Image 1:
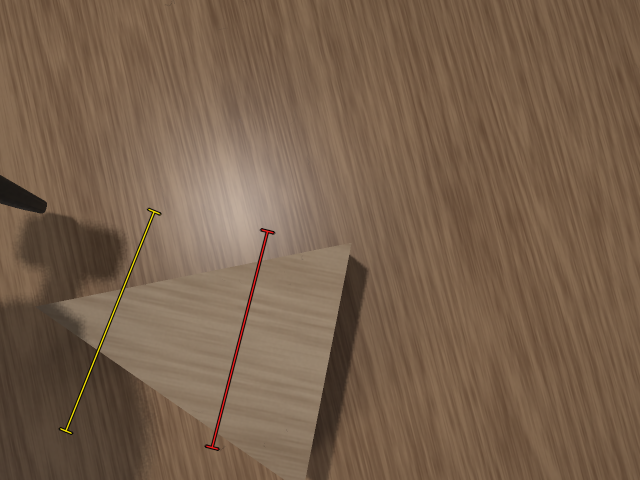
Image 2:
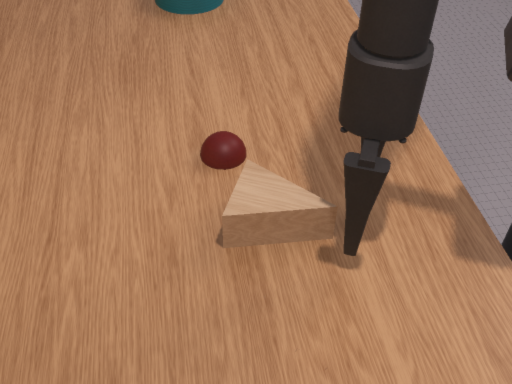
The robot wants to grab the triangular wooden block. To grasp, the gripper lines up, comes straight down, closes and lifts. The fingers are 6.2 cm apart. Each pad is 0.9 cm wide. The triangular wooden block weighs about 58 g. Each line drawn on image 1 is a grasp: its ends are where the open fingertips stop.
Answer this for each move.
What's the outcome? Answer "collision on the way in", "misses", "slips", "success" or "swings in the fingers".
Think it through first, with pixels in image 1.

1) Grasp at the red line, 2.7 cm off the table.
Open fingertips: [212, 447] and [267, 231]
Way in: clear.
The fingers overlap it by 0.9 cm from their tips.
Width at the pads: 4.8 cm
Once gripped, the pads press on it about 25° from head-on.
Weight: about 58 g
Center of mass: [238, 341], 0.2 cm horizontally from the middle of where it's gripped
The pads can hold that.
Answer: success
